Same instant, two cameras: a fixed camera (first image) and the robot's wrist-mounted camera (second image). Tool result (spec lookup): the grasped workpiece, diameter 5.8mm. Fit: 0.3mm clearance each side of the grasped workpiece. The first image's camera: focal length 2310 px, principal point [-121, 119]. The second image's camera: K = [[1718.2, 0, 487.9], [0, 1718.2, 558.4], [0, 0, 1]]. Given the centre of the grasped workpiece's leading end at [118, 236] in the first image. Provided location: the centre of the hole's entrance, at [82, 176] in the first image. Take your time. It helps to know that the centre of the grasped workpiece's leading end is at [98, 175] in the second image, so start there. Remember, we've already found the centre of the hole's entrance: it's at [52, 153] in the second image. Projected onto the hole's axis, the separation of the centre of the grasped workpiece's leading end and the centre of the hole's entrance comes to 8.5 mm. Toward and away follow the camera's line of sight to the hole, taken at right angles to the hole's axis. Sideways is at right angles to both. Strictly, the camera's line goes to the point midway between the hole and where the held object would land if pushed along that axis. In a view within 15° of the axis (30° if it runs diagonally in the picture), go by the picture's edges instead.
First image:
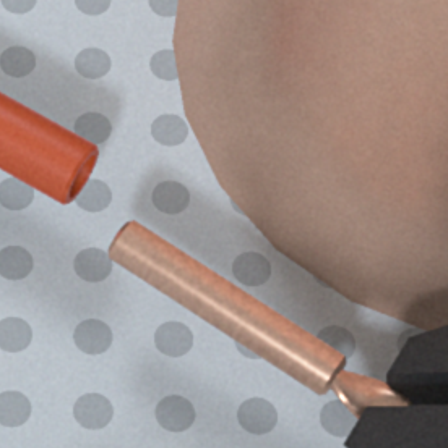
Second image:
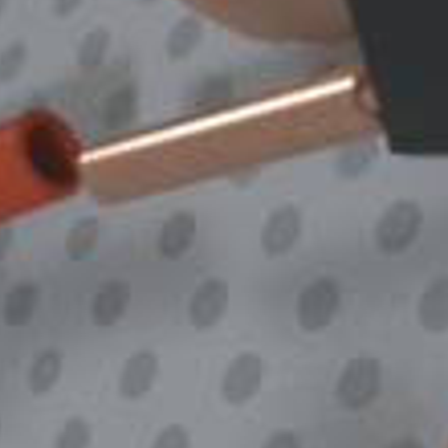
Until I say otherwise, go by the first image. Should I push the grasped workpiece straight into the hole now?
No. Tilt the grasped workpiece's tail end 3° up in the image, pivoting on its leading end. Move the grasped workpiece 4 mm up in the image and 3 mm away from the camera. Then slide it straight in.
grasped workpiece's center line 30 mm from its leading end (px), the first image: [324, 370]
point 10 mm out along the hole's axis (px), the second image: [125, 123]
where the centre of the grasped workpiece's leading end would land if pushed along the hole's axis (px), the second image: [36, 199]
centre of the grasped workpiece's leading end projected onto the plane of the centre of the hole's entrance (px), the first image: [60, 203]
